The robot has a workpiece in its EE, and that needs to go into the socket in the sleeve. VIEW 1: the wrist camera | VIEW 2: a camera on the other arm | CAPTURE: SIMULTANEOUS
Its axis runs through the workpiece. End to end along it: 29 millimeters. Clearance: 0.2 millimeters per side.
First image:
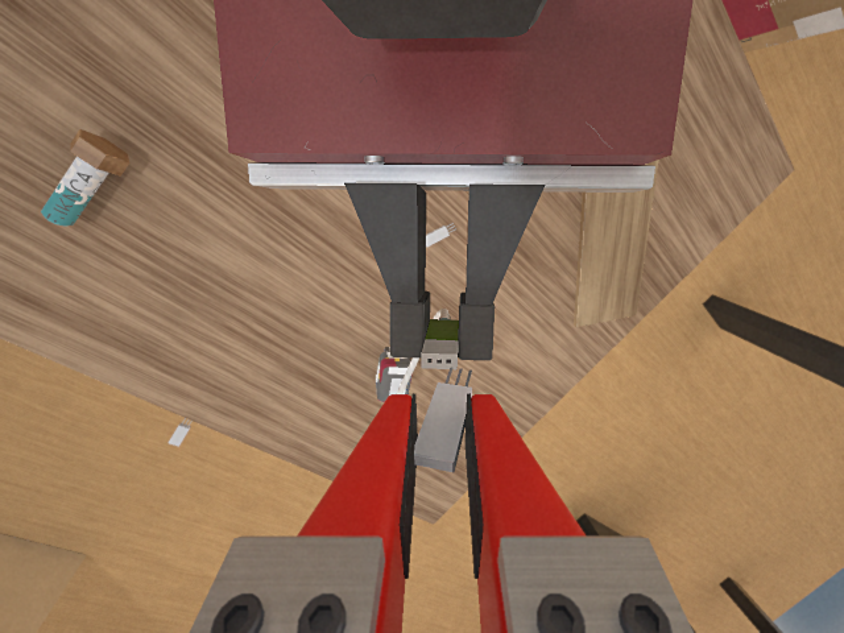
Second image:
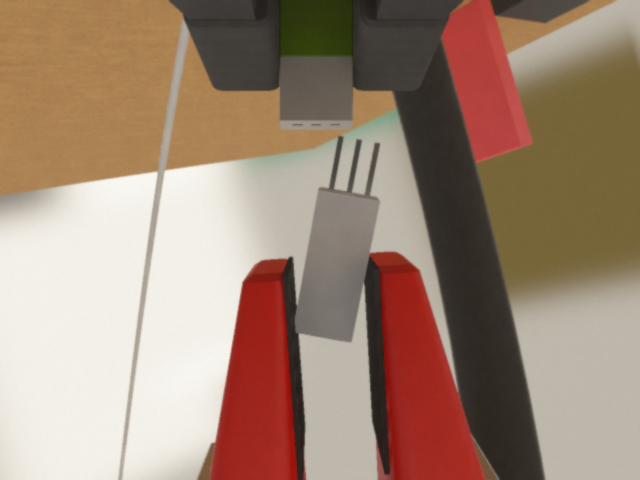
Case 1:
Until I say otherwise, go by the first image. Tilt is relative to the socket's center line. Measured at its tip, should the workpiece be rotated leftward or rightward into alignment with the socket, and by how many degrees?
Leftward, 10°
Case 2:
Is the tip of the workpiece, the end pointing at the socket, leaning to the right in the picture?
Yes
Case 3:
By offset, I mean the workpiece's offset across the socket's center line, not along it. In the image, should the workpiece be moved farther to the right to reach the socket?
No
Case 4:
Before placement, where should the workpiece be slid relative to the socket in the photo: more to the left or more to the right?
It should be slid more to the left.
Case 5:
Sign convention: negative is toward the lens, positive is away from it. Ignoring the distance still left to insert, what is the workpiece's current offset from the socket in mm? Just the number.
0.9
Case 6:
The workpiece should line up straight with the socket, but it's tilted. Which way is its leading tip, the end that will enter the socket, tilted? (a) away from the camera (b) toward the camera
b
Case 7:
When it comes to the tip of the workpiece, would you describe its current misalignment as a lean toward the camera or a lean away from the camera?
Toward
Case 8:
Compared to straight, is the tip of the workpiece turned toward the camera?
Yes
